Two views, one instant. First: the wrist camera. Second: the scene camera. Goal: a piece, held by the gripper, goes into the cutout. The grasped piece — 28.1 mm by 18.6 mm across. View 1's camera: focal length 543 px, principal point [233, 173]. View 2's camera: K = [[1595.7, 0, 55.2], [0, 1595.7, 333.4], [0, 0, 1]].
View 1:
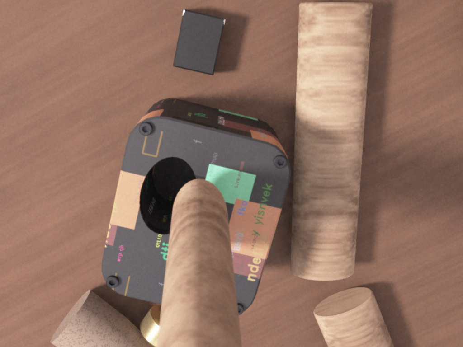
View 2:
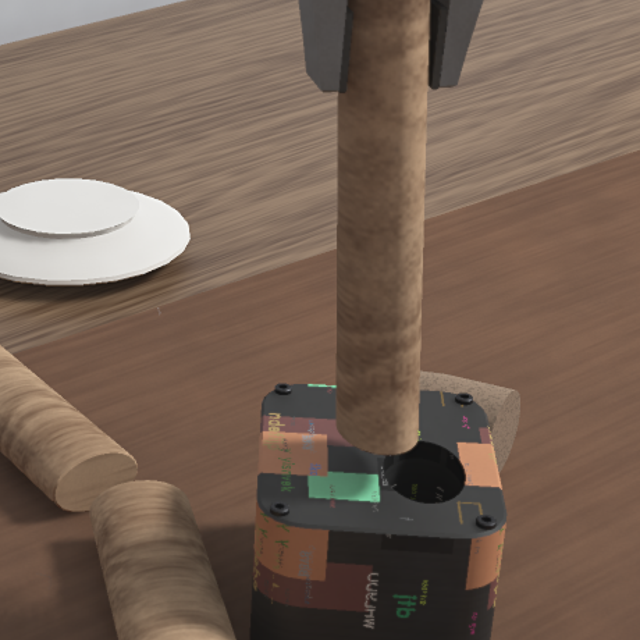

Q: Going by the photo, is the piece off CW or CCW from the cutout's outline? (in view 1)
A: It's off 14.9° CCW.

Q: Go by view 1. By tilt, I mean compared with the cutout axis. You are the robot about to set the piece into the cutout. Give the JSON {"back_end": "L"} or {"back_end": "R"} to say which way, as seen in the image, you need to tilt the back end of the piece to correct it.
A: {"back_end": "L"}

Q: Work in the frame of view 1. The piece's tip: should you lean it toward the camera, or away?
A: away

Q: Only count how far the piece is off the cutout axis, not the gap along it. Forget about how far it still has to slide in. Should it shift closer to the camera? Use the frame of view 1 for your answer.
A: Yes

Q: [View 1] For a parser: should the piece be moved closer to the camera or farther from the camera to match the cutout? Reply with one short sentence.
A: It should be moved closer to the camera.

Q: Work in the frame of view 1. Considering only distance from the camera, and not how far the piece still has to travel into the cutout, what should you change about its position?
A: Move it closer to the camera

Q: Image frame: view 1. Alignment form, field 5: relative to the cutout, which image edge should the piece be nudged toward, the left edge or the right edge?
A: Left edge

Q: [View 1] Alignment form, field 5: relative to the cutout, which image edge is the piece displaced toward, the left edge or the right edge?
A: Right edge
